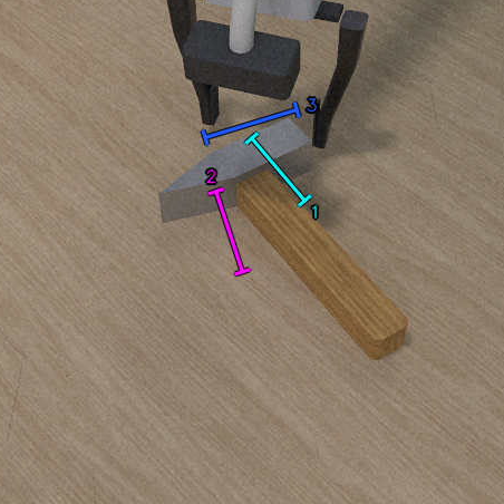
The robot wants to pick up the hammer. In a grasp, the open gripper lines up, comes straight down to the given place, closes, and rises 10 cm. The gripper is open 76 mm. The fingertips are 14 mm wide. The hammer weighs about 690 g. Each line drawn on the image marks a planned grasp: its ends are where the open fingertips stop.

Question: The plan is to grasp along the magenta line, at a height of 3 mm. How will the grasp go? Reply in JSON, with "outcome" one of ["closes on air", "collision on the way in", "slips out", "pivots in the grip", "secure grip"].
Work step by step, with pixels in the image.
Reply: Open fingertips: [216, 191] and [242, 271]
Way in: a finger hits the hammer at [204, 165].
Answer: {"outcome": "collision on the way in"}
